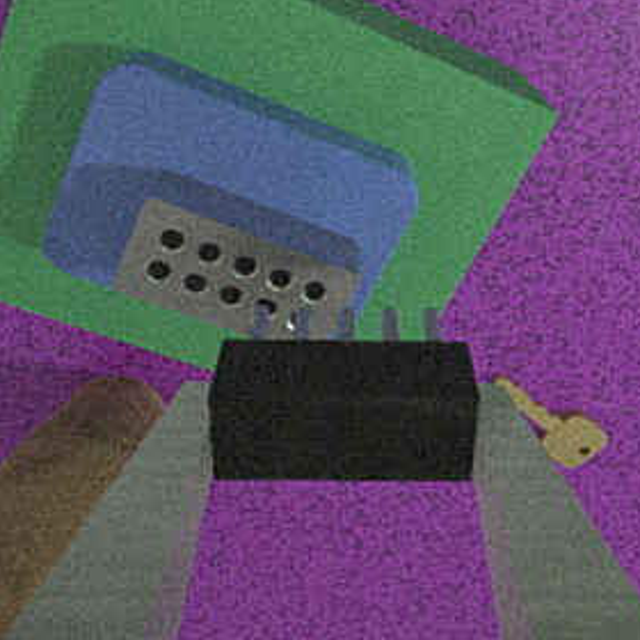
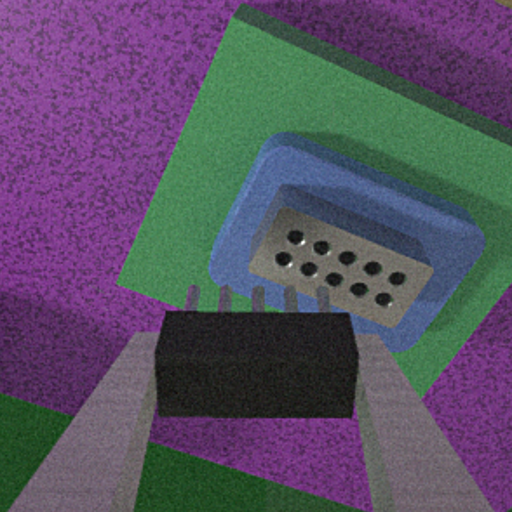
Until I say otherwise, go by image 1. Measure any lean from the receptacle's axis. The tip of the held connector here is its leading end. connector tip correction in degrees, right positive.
-2
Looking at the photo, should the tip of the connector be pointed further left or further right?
It should be pointed further left.
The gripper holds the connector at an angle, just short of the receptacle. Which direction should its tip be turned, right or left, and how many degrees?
Left, 2 degrees
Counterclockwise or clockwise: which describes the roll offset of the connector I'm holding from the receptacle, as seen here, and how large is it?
Counterclockwise, 24°.
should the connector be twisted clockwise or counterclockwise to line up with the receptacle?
clockwise
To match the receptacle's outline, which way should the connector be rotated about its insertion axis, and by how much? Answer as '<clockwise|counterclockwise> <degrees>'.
clockwise 24
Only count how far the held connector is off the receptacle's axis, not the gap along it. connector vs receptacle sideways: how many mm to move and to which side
22.6 mm, left
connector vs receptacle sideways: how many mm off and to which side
22.6 mm, right
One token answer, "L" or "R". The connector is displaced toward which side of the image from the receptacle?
R
